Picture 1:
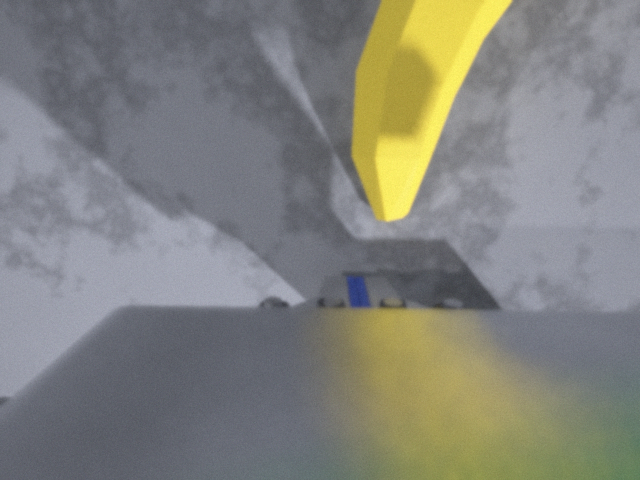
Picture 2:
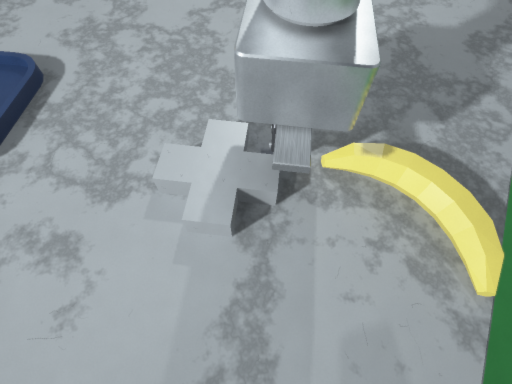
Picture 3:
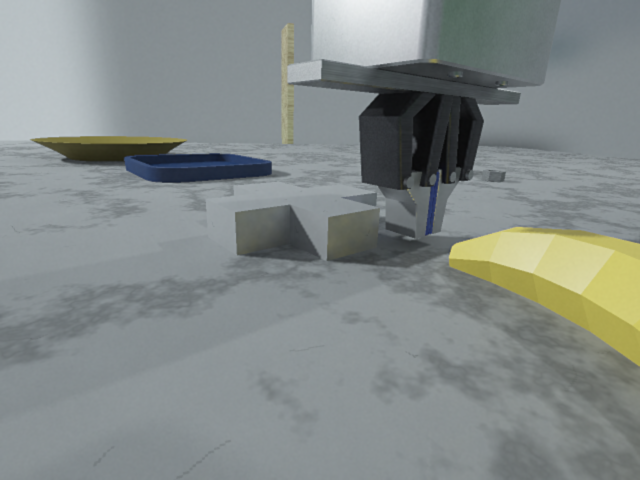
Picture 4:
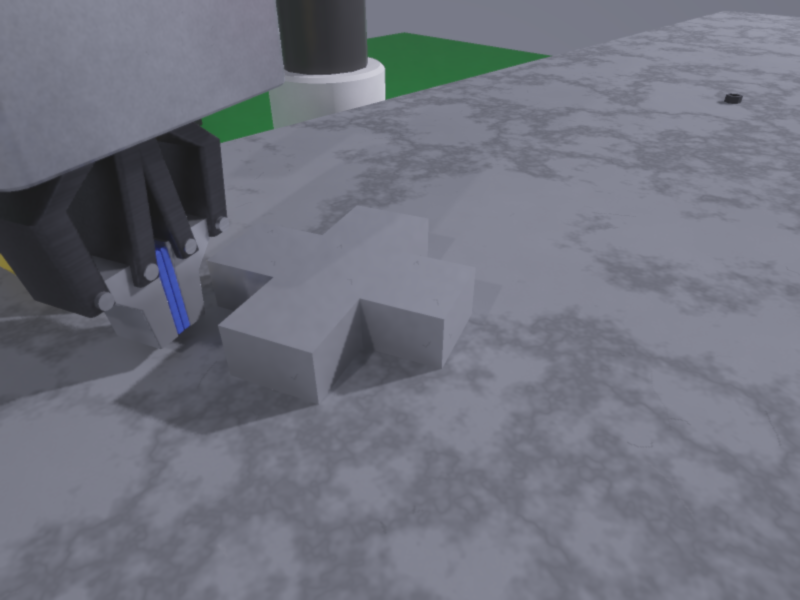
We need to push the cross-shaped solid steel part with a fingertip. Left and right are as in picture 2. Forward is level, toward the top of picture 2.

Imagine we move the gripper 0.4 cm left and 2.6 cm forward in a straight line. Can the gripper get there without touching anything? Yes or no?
Yes
